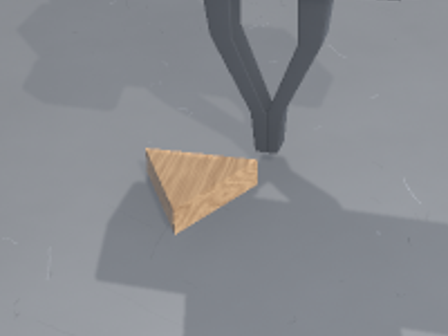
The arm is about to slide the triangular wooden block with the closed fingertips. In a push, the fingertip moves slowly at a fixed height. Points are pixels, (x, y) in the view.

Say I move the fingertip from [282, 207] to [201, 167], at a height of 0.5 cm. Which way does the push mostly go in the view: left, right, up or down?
left

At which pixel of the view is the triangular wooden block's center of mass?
[192, 183]

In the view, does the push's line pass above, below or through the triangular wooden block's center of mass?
Above it

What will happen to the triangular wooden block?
It slides, and turns counterclockwise by about 60° (seen from above).
